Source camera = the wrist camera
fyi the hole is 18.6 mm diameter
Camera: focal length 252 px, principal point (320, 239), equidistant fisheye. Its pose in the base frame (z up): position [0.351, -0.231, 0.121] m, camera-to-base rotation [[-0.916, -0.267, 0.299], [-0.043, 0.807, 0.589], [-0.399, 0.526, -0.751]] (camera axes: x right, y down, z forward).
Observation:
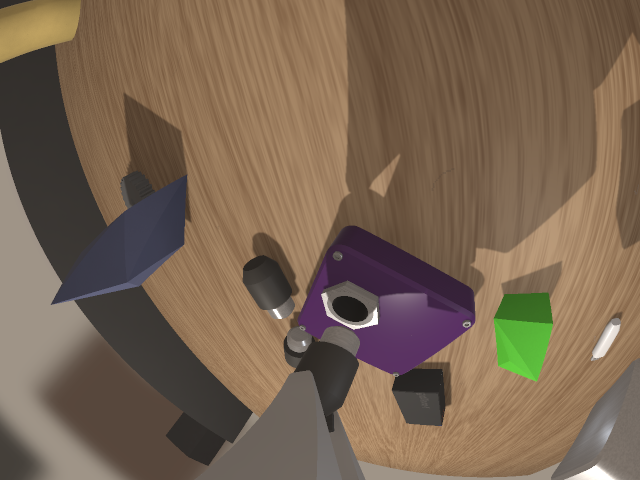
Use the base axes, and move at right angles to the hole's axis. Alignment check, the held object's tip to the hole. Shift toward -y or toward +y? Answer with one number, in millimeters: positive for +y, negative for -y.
-7.0
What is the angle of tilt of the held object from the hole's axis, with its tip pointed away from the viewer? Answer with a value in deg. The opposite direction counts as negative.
0
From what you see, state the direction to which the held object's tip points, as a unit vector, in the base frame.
[0.00, -0.01, -1.00]
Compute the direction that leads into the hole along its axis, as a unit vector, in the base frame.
[0.00, 0.00, -1.00]
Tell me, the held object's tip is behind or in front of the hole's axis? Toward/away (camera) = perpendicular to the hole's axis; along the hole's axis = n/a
behind
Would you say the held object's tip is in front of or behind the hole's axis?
behind
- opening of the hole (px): (349, 309)
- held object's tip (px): (343, 334)
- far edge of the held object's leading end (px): (341, 340)
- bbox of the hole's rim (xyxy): [332, 295, 368, 321]
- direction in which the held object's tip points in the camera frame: [0.40, -0.53, 0.75]
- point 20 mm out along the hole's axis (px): (334, 341)
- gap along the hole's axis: 10.2 mm
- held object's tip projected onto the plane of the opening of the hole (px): (350, 318)
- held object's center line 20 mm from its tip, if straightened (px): (328, 368)
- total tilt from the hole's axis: 0°
